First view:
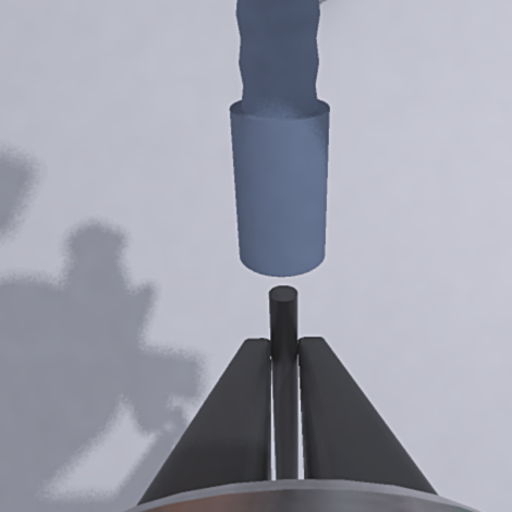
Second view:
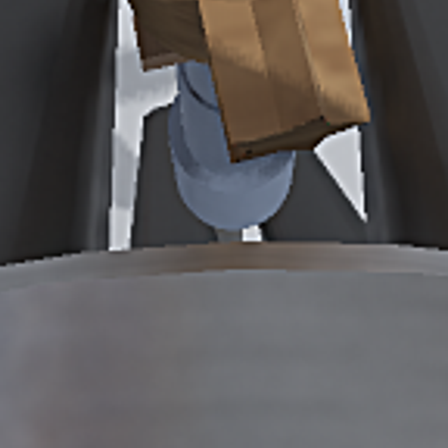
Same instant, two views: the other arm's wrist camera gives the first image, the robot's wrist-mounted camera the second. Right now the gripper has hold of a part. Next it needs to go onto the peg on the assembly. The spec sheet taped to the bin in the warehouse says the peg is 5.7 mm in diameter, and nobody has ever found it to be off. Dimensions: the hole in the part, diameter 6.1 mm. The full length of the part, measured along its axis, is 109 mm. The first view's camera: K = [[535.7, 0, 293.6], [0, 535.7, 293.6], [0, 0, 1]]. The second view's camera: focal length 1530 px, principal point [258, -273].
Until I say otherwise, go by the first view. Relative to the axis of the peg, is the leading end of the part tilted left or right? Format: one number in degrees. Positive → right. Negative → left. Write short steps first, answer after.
Leading end at [282, 255]
30 mm back along its center line: [278, 39]
If it were straight, that would be at [277, 39]
The difference has a component of 0.6 px right
At about 8.27 px/mm, that's 0.6 / 8.27 = 0.1 mm
Its back end leans asin(0.1 / 30) = 0° that way
Answer: 0
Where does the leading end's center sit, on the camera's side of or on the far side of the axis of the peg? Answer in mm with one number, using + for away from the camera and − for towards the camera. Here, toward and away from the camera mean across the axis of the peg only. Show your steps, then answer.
The first view: leading end at [282, 255], peg at [283, 293]
The second view: leading end at [233, 169], peg at [204, 80]
Let g be the gap along the axis, d the offset away from the first view's camera, and s the offset to the right in the first view
s ≈ 0.0 mm
In the first view it looks 5.7 mm out along the axis: 0.84 g + 0.55 d = 5.7
In the second view it looks -10.0 mm out along the axis: 0.25 g + 0.95 d + 0.16 s = -10.0
Solving: g = 16.5 mm, d = -14.9 mm
Answer: -14.9
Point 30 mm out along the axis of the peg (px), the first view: [280, 137]
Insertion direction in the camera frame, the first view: [0.01, 0.83, 0.55]
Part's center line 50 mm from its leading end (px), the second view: [233, 47]
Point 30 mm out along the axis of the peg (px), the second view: [198, 9]
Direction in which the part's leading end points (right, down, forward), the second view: [-0.01, 0.46, 0.89]
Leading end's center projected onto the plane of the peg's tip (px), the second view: [234, 197]
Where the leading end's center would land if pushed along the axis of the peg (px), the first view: [284, 341]
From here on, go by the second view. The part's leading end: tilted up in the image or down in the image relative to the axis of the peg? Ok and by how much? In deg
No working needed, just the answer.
0°
